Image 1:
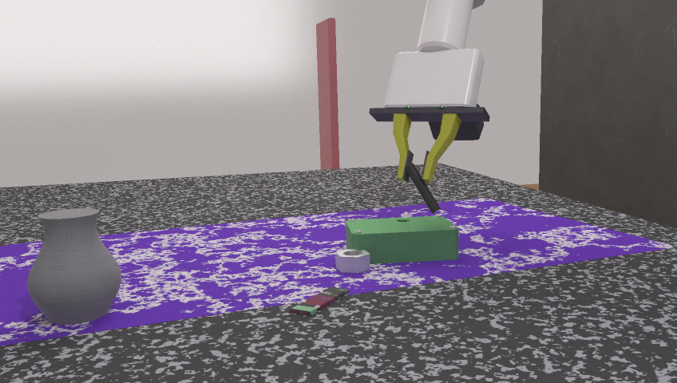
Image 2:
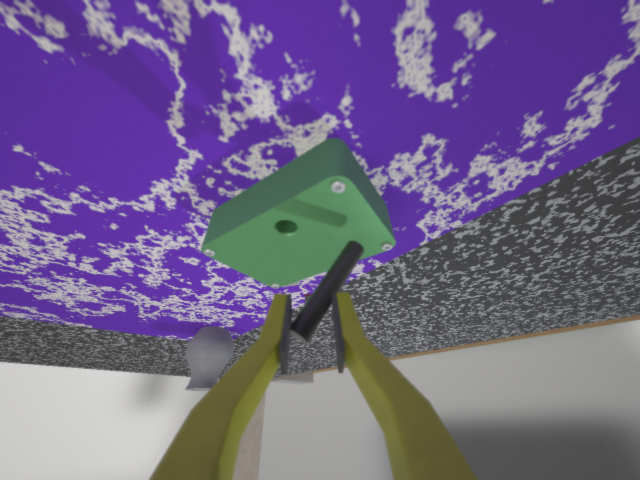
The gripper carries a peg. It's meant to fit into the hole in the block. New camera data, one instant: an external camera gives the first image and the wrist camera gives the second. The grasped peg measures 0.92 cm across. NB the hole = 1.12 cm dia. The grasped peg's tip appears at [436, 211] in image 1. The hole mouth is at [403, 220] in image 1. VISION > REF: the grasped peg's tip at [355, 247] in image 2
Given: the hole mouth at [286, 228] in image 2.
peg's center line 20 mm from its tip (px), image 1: [425, 192]
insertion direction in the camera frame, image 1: [0.03, 0.99, 0.16]
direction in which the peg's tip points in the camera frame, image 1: [0.50, 0.86, -0.14]
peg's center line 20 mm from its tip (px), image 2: [335, 278]
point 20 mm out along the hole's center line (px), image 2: [283, 262]
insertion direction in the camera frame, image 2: [-0.03, -0.81, 0.59]
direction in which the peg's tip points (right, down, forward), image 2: [0.53, -0.68, 0.51]
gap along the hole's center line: 11 mm
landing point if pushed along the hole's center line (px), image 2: [353, 229]
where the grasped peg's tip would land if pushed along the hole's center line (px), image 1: [436, 223]

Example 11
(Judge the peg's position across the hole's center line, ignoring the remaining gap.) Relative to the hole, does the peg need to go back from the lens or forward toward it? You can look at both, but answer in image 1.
Back from the lens, 14 mm.

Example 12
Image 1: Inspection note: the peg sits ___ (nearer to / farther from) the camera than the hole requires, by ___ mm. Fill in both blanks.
Nearer to, 14 mm

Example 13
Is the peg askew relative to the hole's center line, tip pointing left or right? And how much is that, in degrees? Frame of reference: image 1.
30 degrees right

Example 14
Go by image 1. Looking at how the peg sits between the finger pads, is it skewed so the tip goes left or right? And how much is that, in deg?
33 degrees right

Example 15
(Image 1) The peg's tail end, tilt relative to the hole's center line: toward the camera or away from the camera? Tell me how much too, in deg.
15 degrees away

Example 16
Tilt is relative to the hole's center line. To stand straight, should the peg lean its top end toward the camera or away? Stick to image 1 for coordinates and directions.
toward
